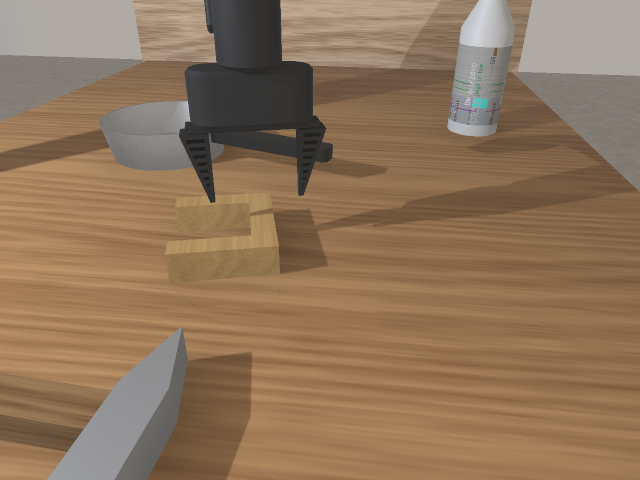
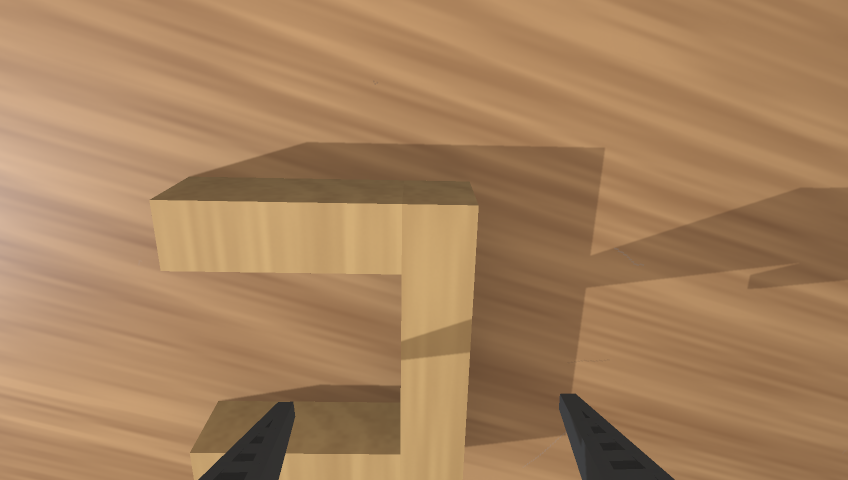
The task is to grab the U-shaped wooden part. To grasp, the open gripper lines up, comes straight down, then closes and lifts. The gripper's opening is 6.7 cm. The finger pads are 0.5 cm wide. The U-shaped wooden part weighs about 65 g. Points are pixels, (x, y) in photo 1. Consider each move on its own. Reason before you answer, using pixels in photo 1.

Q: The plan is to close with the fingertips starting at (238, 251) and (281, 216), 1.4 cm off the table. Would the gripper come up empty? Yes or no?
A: Way in: a finger hits the U-shaped wooden part at (236, 242).
Answer: Yes

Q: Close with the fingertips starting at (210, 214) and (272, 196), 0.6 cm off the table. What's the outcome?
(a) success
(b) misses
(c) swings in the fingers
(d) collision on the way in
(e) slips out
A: Way in: a finger hits the U-shaped wooden part at (203, 196).
Answer: d
